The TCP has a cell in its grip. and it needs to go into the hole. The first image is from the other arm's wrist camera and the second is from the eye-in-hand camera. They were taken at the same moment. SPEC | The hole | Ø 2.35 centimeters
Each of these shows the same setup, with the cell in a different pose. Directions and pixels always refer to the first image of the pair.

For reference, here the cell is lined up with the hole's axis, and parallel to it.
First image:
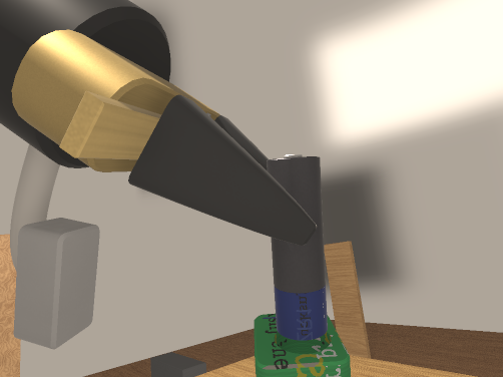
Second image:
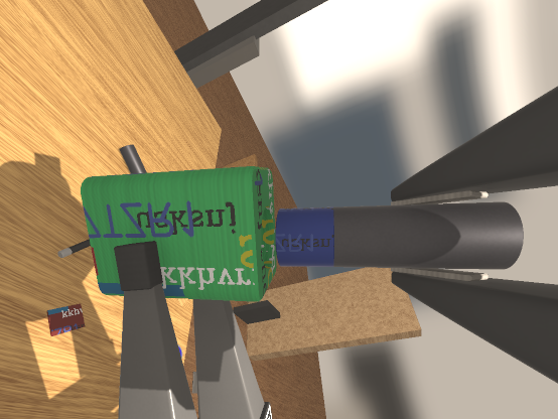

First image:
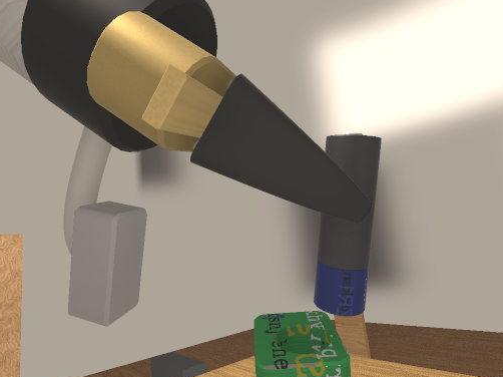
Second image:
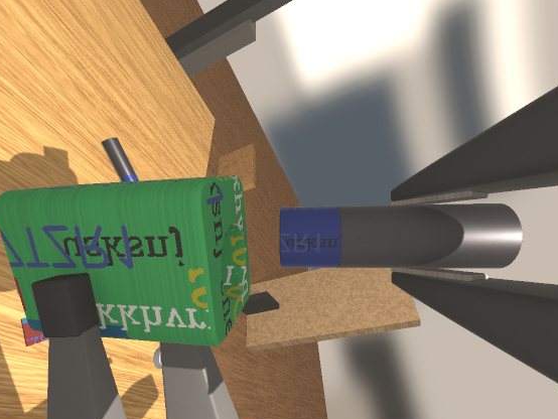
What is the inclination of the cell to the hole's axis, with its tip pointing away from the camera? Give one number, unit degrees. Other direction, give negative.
0
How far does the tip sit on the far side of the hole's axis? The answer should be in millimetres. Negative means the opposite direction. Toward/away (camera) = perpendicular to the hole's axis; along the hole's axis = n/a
6.3
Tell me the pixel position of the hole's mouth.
(302, 337)
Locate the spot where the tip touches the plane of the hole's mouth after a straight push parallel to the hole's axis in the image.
(339, 331)

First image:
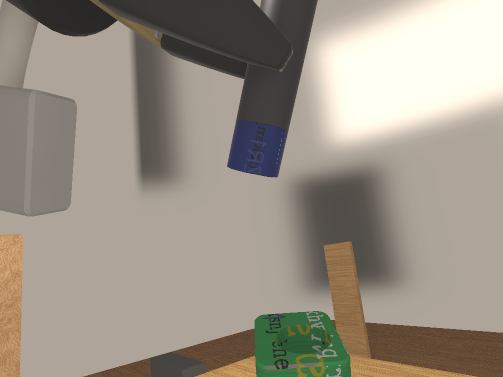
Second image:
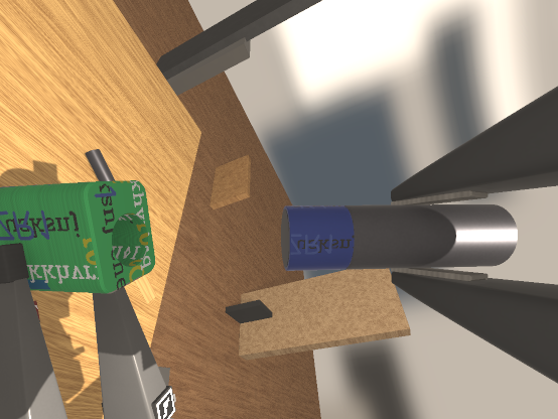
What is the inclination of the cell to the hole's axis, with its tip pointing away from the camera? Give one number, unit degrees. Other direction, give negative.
2
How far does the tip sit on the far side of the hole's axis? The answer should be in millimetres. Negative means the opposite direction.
2.7
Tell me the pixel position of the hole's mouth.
(302, 337)
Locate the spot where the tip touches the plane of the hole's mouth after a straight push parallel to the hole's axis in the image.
(262, 335)

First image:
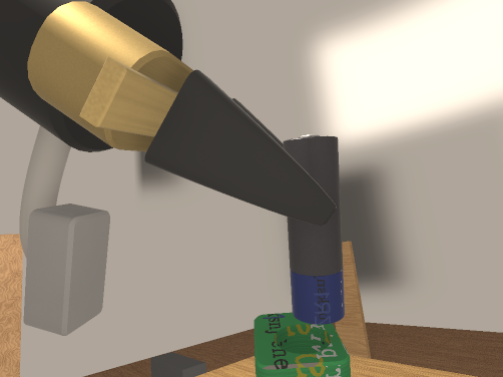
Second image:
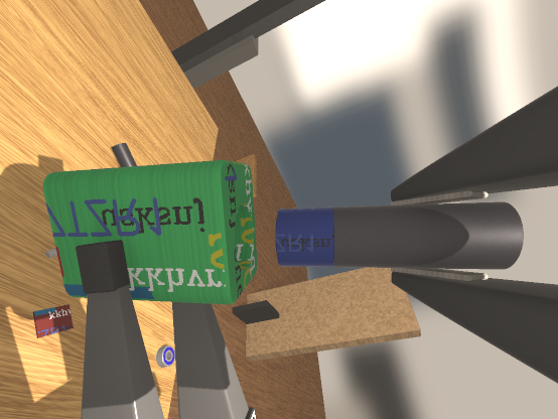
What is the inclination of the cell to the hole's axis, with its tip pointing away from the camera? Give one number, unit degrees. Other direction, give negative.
0
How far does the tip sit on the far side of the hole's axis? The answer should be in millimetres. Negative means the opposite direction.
-0.8
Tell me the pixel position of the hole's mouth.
(302, 337)
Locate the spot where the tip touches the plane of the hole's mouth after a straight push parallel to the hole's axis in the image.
(319, 339)

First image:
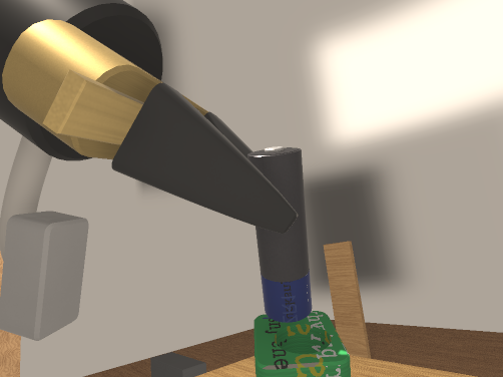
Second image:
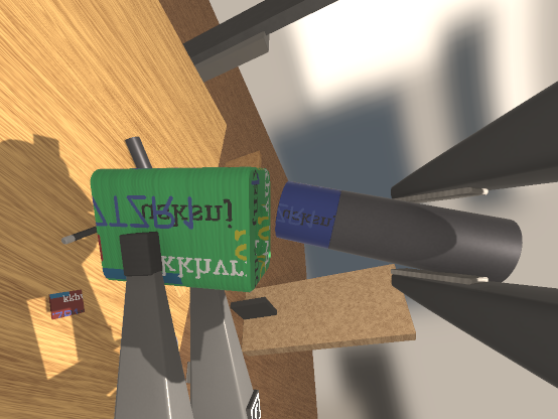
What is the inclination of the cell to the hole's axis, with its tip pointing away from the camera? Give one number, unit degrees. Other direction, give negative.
10
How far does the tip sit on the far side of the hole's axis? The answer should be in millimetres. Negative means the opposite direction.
9.7
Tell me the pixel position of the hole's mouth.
(302, 337)
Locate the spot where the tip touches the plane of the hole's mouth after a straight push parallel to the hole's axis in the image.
(289, 326)

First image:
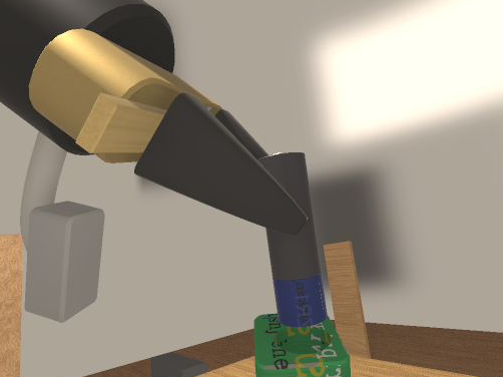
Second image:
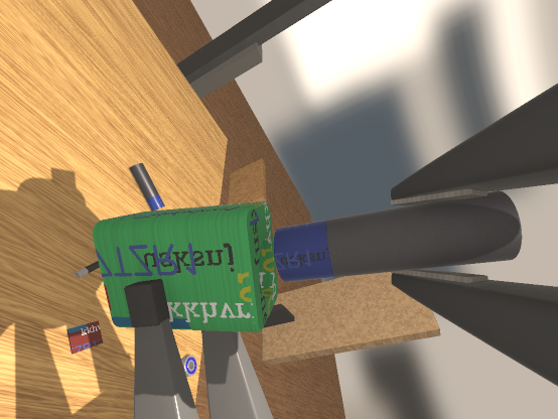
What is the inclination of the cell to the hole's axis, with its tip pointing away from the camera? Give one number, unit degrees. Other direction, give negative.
-6
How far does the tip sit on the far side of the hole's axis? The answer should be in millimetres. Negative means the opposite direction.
4.9
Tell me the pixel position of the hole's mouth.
(302, 337)
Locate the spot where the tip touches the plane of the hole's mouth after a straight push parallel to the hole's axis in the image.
(303, 331)
